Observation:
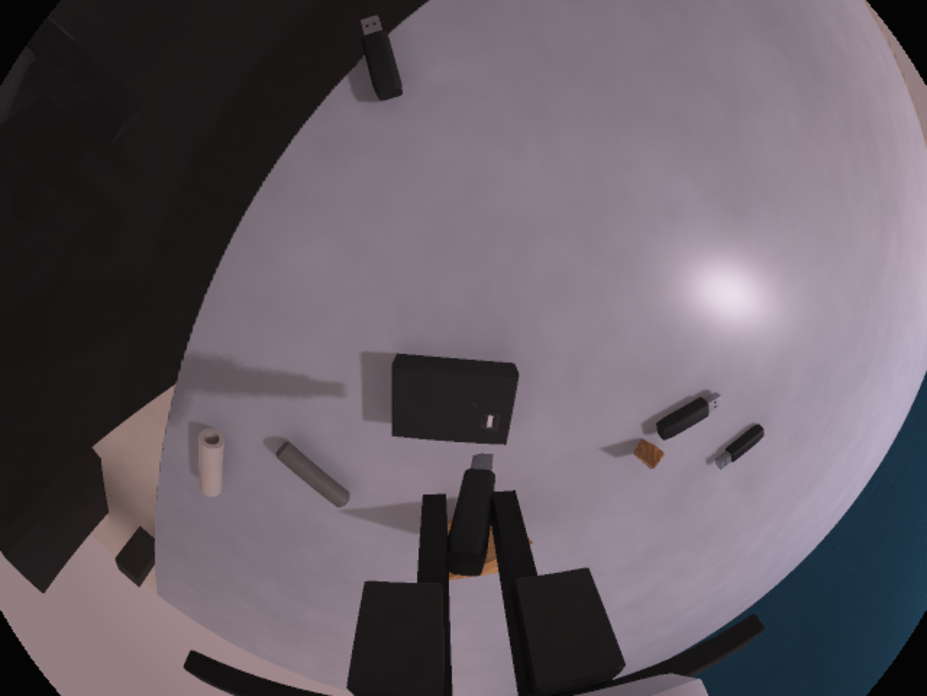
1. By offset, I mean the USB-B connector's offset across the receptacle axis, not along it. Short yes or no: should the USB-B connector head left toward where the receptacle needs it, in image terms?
No

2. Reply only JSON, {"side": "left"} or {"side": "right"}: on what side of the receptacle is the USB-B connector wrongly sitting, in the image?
{"side": "left"}

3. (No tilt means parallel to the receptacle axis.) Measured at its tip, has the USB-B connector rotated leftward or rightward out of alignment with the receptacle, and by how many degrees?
Rightward, 9°

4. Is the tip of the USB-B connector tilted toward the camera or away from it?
away

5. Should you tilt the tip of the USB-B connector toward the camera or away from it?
toward

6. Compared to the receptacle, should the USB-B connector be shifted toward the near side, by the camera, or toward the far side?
Toward the far side, 7 mm.

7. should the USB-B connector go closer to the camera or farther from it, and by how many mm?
farther from the camera, 7 mm

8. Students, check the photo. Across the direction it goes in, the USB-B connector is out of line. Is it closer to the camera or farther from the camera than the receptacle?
Closer
